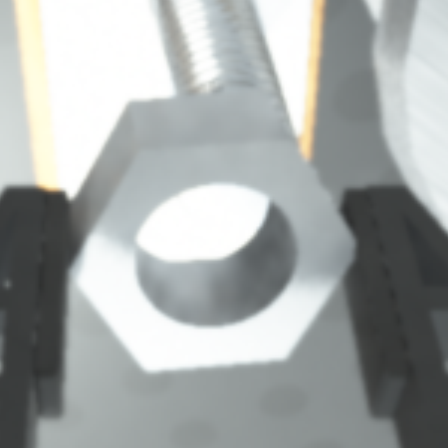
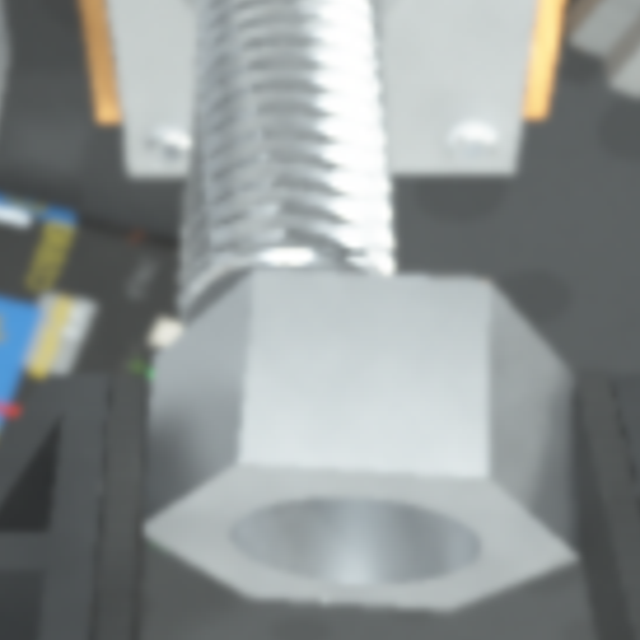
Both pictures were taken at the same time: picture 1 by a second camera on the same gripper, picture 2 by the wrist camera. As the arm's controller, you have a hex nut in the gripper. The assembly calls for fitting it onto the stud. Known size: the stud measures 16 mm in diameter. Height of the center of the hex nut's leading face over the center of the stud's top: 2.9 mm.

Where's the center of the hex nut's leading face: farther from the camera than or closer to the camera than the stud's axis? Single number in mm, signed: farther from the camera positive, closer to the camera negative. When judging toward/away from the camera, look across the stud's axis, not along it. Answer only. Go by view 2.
+0.4
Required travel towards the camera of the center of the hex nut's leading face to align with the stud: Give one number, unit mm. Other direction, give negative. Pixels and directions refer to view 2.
+0.4
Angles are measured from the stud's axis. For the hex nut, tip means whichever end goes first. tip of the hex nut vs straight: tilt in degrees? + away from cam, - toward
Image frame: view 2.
-11°
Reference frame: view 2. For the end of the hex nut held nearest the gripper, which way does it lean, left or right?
left
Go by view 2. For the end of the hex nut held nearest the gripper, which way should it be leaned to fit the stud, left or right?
right
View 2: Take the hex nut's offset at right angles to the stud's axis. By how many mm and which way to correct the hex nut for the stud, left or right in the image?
5.5 mm left
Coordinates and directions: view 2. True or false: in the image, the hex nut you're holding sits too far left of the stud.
False
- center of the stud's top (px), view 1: (241, 182)
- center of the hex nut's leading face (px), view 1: (196, 198)
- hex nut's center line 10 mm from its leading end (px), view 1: (210, 242)
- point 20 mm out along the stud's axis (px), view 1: (267, 305)
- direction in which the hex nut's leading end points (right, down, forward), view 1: [-0.08, -0.44, 0.89]
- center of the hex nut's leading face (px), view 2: (363, 362)
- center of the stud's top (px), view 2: (286, 326)
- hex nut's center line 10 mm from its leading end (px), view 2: (357, 493)
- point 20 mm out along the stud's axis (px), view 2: (283, 570)
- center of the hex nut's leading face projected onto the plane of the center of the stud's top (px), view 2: (362, 329)
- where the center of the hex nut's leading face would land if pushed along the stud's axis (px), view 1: (193, 182)
